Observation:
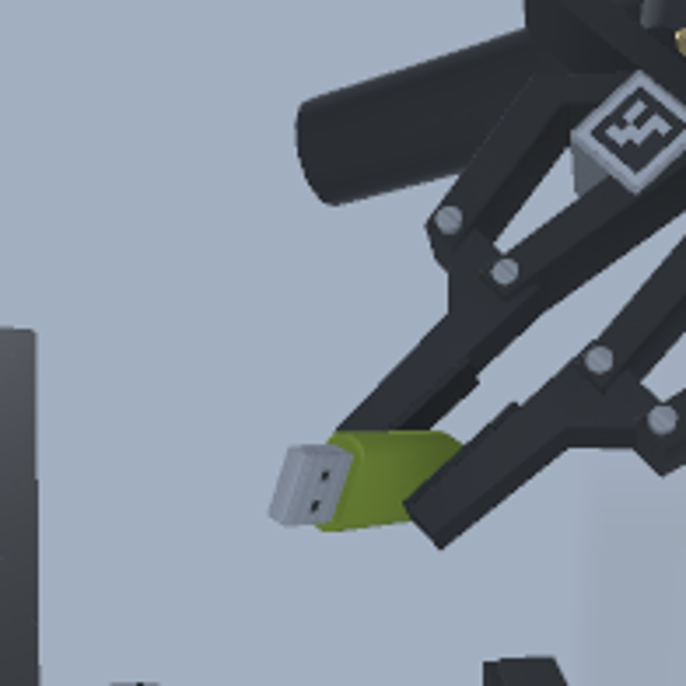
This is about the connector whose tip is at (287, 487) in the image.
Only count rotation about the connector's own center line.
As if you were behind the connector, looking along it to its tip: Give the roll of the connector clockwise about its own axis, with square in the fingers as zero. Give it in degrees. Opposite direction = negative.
17

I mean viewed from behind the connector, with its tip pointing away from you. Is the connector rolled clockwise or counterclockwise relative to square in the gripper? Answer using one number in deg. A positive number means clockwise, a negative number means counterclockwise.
17

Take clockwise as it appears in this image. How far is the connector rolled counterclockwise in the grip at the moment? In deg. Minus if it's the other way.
17
